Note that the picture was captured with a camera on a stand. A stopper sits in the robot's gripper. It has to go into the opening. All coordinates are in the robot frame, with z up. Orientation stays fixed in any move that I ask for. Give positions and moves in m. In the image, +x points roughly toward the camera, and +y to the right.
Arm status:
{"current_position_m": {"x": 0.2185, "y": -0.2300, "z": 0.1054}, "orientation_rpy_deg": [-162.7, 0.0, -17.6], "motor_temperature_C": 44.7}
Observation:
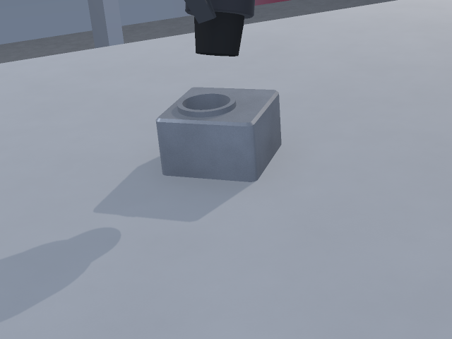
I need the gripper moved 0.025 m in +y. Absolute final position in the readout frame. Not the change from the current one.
{"x": 0.2185, "y": -0.2050, "z": 0.1054}
